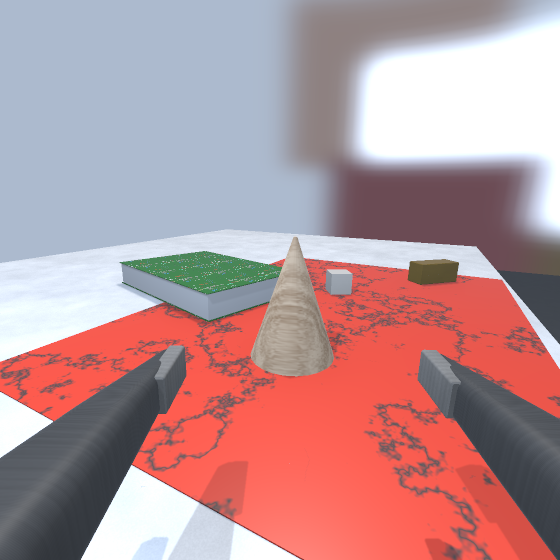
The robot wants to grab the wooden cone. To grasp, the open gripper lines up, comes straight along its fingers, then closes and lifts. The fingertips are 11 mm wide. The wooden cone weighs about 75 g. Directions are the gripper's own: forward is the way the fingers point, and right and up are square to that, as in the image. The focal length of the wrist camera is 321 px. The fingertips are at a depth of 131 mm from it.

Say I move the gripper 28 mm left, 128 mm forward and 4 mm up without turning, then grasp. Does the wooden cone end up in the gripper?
Yes.

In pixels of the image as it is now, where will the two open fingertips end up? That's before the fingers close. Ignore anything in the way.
[196, 275] and [316, 277]

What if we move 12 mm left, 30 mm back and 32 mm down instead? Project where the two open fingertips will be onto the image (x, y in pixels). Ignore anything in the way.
[132, 490] and [409, 494]

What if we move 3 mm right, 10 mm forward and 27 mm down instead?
[201, 403] and [408, 406]

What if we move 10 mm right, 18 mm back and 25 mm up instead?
[196, 321] and [480, 325]

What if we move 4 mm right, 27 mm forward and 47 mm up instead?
[205, 236] and [415, 240]

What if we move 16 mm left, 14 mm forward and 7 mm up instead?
[158, 330] and [371, 334]

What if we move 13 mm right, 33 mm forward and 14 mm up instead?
[229, 302] and [421, 305]

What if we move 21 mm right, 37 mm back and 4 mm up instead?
[219, 412] and [544, 417]

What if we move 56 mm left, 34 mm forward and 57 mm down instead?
[107, 421] and [279, 424]
